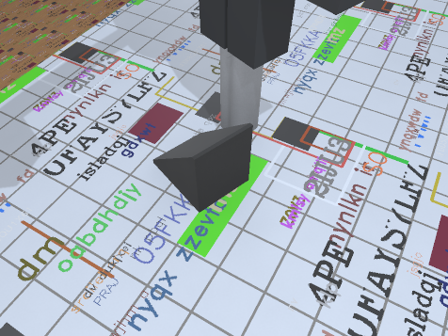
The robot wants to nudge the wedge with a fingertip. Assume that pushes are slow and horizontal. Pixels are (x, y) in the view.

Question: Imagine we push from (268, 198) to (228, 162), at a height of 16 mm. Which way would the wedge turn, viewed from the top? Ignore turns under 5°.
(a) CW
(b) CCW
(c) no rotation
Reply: b
